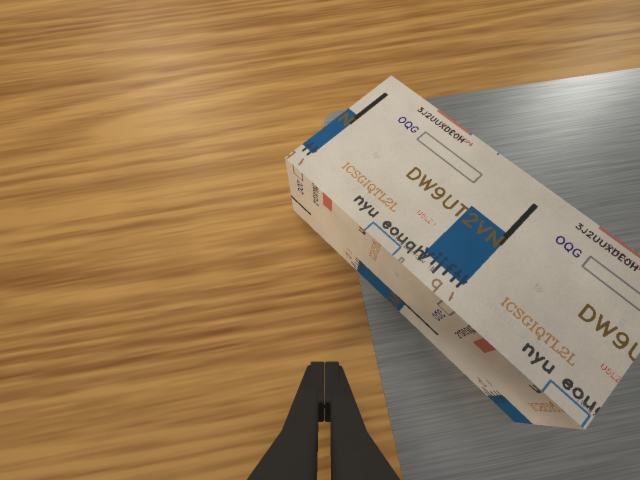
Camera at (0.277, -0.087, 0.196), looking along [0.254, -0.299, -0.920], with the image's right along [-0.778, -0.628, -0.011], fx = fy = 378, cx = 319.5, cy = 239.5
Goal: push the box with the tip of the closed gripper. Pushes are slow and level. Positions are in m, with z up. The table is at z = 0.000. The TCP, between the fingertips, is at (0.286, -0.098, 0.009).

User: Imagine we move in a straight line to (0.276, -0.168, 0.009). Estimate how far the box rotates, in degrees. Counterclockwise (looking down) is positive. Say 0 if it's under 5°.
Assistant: 0

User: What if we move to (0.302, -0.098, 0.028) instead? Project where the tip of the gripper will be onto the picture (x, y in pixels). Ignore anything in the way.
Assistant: (295, 342)

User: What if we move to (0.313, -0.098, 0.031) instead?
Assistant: (275, 324)

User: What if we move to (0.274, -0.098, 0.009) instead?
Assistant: (344, 386)
